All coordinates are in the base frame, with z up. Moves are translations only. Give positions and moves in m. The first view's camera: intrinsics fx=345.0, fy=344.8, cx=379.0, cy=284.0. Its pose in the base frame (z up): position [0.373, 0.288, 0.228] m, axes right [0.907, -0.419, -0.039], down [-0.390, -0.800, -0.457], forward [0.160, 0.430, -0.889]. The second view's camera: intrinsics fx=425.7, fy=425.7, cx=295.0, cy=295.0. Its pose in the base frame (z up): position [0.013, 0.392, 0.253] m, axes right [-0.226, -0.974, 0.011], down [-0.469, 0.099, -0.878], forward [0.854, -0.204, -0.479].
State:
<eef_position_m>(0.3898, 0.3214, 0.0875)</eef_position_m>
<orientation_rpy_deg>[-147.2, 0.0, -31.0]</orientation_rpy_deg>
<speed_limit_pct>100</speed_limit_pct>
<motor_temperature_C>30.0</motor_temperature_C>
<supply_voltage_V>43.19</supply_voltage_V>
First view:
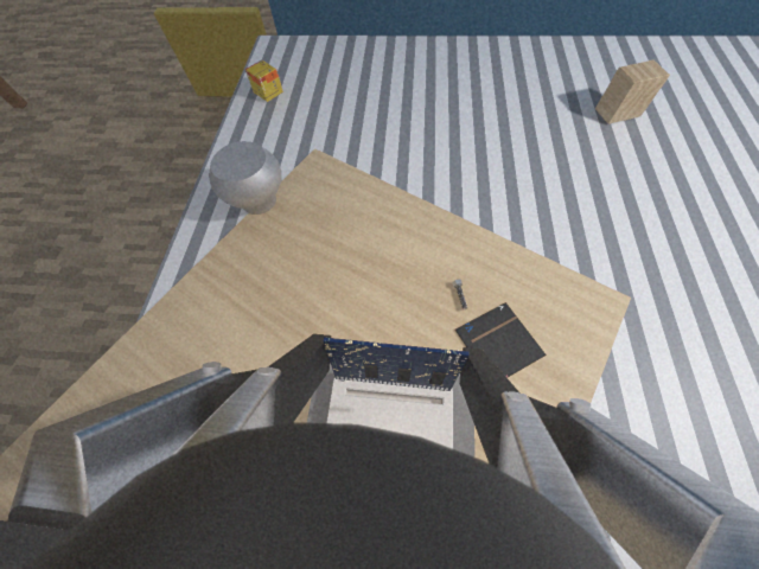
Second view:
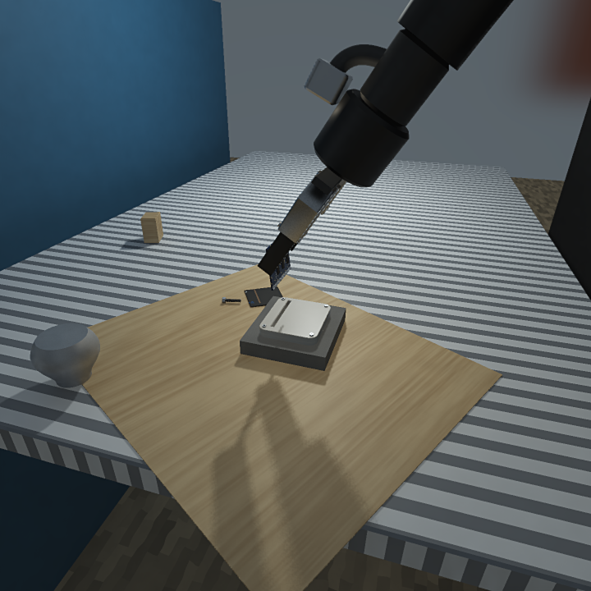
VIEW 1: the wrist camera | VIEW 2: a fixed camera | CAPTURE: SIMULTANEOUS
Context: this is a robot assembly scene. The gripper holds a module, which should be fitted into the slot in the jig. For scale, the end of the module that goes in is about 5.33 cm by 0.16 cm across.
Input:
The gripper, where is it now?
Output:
(0.3898, 0.3214, 0.0875)

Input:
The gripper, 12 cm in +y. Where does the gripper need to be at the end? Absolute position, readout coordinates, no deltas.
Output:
(0.3898, 0.4414, 0.0875)
